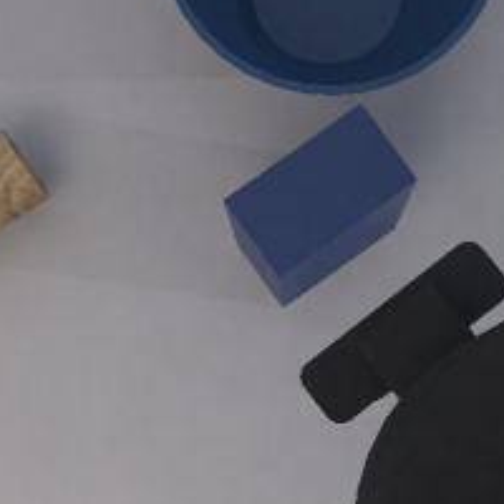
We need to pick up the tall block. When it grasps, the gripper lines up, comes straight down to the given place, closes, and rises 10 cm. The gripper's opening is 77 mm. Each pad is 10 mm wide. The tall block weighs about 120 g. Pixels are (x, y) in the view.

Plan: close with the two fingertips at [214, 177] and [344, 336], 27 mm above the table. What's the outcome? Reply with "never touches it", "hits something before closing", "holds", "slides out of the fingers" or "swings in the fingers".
holds
